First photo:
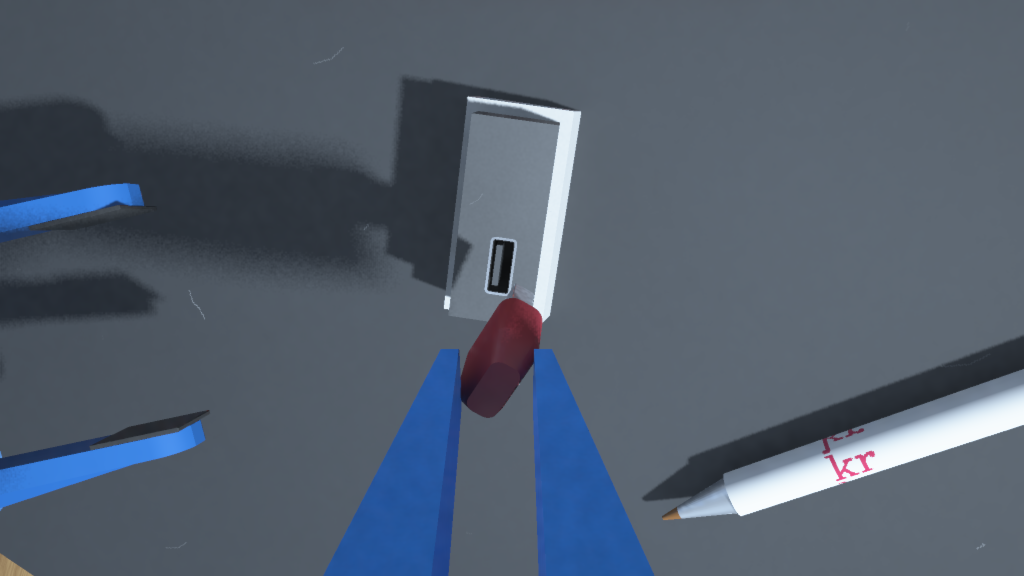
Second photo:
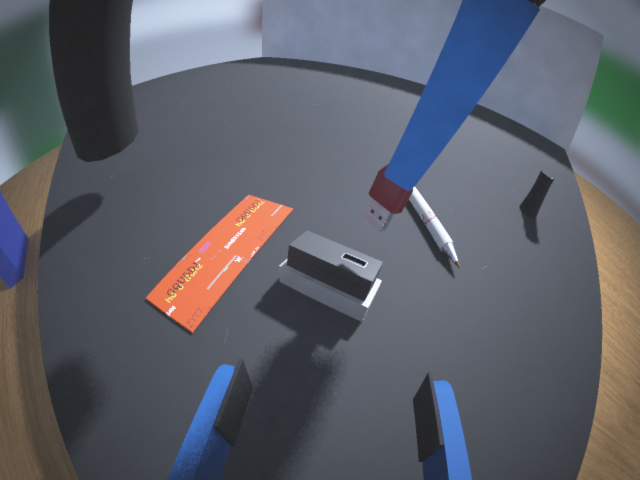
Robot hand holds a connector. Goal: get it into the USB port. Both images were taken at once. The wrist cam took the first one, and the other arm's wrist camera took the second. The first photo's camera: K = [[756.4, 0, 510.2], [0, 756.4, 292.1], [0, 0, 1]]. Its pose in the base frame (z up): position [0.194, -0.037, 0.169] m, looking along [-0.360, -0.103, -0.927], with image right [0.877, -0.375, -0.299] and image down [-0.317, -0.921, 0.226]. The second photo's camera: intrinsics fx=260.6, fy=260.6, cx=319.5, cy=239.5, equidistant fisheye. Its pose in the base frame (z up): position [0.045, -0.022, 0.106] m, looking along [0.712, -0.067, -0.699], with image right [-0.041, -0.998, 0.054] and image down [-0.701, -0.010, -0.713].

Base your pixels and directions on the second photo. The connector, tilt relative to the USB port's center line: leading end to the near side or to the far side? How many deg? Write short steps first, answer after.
If it were straight, the connector would be seen about 65° from end-on
It's seen about 63° from end-on
Its rear end leans 65 - 63 = 2° to the near side, so its leading end points to the far side
=> 2° to the far side
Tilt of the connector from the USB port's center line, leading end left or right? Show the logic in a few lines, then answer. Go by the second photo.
Leading end at [374, 223]
20 mm back along its center line: [391, 188]
If it were straight, that would be at [385, 185]
The difference has a component of 7.0 px right
At about 2.2 px/mm, that's 7.0 / 2.2 = 3.2 mm
Its rear end leans asin(3.2 / 20) = 9° that way, so its leading end points left
=> Left
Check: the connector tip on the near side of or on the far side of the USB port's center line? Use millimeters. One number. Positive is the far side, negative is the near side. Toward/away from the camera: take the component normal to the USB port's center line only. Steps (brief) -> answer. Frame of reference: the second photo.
The second photo: leading end at [374, 223], USB port at [354, 259]
The first photo: leading end at [510, 310], USB port at [500, 266]
Let g be the gap along the axis, d the offset away from the second photo's camera, and s the offset to the right in the second photo
s ≈ 4.1 mm
In the second photo it looks 19.5 mm out along the axis: 0.83 g + 0.56 d - 0.01 s = 19.5
In the first photo it looks 4.7 mm across the axis (right is positive): 0.93 d + 0.36 s = 4.7
Solving: g = 21.2 mm, d = 3.5 mm
=> 3.5
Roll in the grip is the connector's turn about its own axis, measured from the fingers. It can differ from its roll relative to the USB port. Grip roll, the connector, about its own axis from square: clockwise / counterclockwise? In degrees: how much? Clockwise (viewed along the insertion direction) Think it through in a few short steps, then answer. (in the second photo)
Across its leading end, its midline runs from [365, 216] to [382, 231]
Square in the fingers, that would run from [363, 218] to [385, 229]
So it's rolled about 30° clockwise
=> 30° clockwise
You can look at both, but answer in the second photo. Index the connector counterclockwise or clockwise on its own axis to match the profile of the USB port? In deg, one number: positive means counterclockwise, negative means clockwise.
23
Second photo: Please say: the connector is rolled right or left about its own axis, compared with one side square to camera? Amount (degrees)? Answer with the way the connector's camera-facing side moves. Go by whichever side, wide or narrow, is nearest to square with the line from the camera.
28° left
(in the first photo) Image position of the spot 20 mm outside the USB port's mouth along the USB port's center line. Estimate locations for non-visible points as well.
[492, 289]
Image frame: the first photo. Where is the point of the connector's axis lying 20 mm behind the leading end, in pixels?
[499, 359]
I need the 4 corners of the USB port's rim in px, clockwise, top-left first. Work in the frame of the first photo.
[493, 238], [515, 241], [507, 294], [486, 291]
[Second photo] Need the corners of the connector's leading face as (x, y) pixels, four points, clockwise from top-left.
[363, 216], [368, 215], [385, 230], [380, 231]
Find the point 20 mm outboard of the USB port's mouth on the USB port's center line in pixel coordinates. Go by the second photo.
[364, 226]
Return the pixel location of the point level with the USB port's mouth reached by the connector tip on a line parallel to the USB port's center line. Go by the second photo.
[363, 258]
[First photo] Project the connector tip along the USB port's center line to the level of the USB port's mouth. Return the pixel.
[516, 283]
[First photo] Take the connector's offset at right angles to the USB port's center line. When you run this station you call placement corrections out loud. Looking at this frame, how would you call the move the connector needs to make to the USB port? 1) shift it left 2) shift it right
1
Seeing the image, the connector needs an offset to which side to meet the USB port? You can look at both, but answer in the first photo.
The left
